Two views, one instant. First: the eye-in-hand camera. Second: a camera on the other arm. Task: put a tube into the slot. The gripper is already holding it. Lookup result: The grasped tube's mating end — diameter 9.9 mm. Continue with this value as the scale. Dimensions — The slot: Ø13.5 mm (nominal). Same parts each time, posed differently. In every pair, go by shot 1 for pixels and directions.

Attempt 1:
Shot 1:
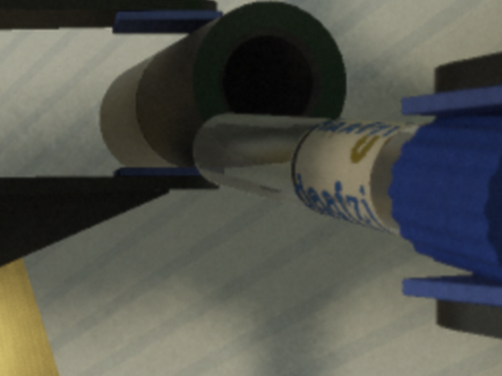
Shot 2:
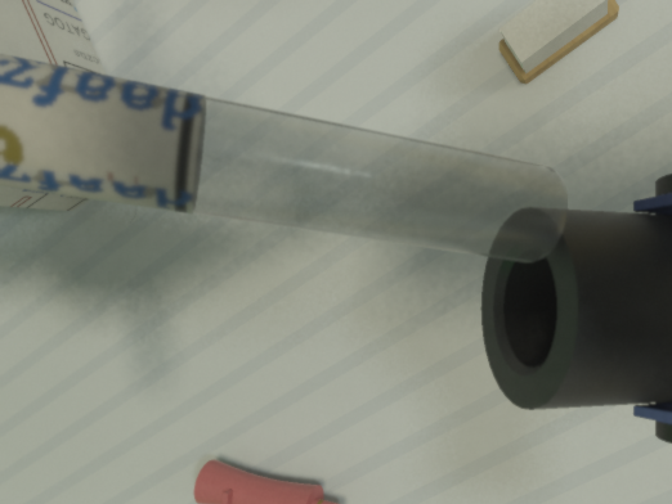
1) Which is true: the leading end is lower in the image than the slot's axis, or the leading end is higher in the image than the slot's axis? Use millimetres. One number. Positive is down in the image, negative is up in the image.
8

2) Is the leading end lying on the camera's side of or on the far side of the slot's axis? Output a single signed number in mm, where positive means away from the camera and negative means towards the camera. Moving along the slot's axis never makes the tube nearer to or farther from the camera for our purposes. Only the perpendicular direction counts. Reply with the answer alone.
-9

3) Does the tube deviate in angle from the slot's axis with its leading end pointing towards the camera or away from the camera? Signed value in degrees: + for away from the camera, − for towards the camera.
1.6

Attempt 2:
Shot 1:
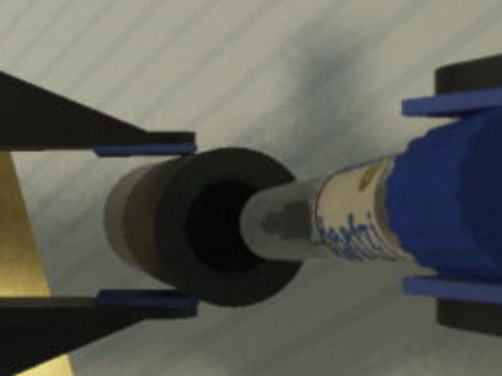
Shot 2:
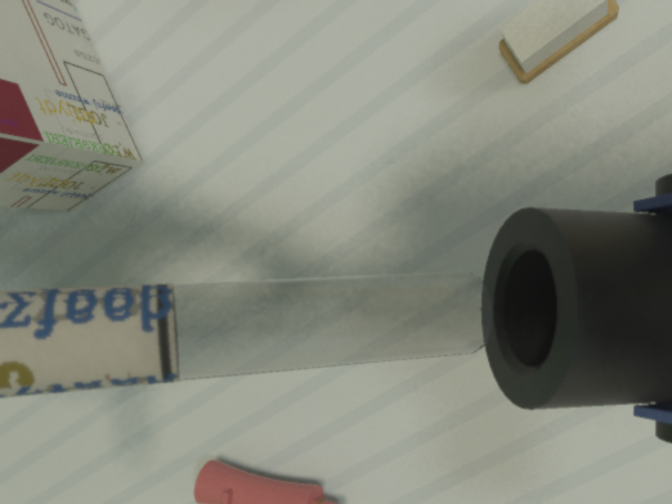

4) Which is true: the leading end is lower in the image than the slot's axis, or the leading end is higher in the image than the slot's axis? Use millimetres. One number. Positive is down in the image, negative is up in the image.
-1

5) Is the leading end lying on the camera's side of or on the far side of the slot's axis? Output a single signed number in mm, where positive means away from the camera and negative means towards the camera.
5

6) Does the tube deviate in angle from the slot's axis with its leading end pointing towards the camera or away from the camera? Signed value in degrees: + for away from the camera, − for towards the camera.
2.0

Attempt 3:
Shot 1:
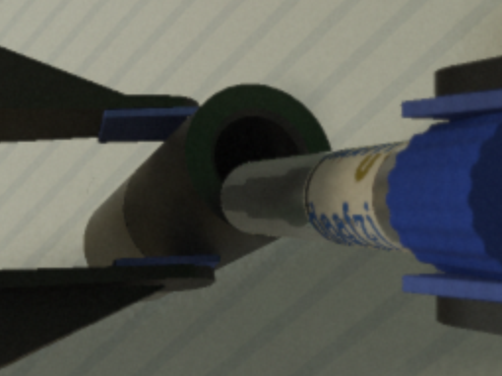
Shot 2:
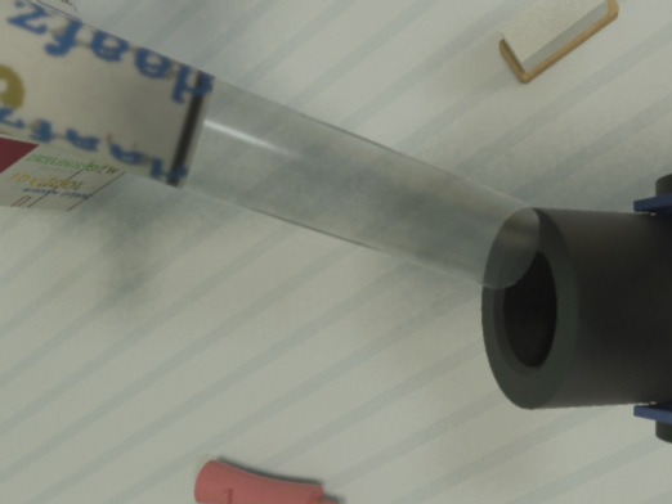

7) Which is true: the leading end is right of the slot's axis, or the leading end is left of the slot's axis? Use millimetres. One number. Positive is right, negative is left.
-3

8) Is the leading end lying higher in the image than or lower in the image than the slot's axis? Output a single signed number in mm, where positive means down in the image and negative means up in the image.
7

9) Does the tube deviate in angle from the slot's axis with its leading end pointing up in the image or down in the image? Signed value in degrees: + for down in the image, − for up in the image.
-15.0

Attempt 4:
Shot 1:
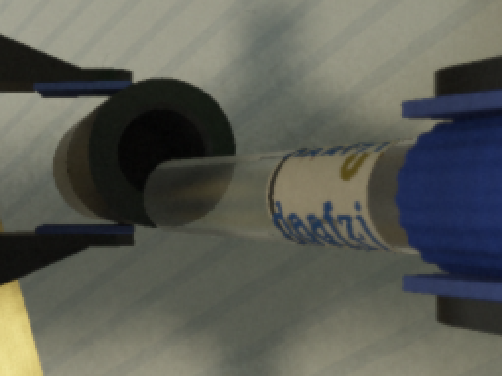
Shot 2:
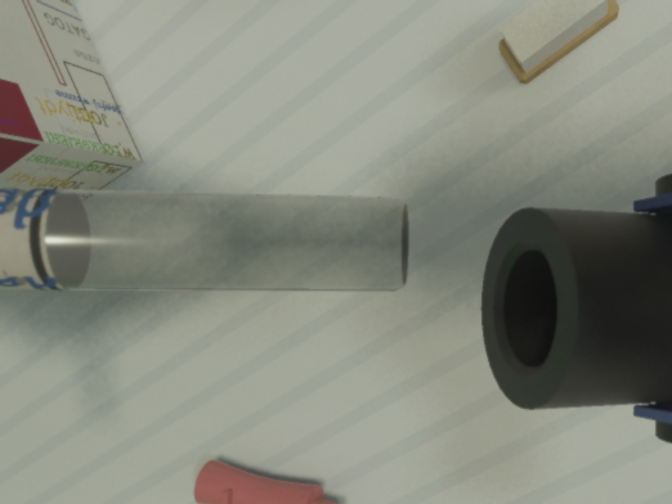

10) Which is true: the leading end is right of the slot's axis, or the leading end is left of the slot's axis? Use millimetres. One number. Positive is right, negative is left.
-1

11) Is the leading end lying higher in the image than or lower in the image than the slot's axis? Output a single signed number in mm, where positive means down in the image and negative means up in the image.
7

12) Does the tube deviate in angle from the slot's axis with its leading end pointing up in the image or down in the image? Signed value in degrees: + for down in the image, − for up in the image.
-0.1
